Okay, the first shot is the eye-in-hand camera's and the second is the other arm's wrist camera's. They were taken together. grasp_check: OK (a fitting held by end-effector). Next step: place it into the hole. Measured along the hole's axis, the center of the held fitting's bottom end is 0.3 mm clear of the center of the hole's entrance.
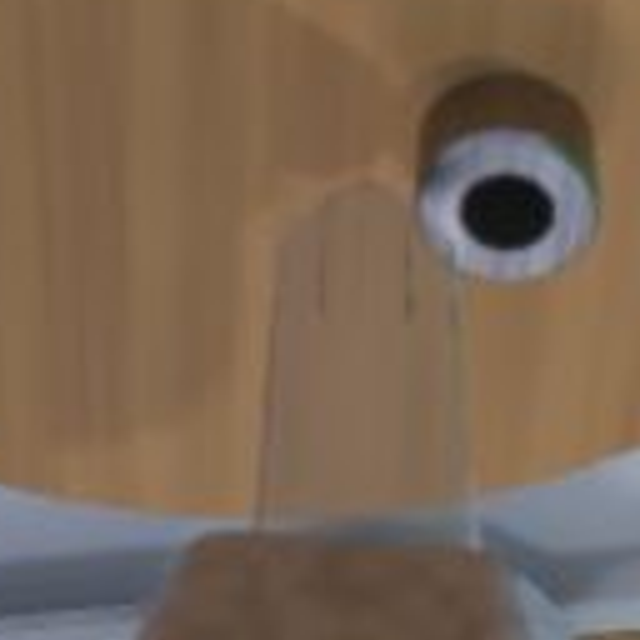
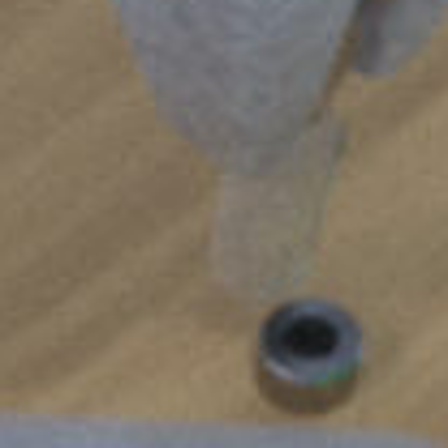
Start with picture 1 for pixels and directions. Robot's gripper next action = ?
Swing the fitting's back end 4 degrees to the left, pivoting on its tip. Move the fitting 7 mm to the right. Then guide it straight in.

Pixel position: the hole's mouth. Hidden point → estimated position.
(507, 212)

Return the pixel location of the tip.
(365, 207)

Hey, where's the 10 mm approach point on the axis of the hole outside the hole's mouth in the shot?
(509, 349)

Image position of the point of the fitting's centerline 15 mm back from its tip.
(364, 423)

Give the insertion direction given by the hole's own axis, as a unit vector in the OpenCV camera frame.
[0.09, -0.46, 0.89]

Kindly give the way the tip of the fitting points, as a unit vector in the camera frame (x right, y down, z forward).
[0.02, -0.46, 0.89]

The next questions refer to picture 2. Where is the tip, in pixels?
(253, 289)

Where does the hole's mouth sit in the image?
(312, 338)

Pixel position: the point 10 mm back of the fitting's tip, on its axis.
(267, 227)

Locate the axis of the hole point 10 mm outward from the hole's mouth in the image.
(323, 273)

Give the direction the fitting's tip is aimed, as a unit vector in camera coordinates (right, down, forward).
[-0.08, 0.45, 0.89]

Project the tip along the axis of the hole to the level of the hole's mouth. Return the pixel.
(253, 290)

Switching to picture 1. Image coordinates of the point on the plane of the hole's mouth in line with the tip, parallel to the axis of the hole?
(365, 204)
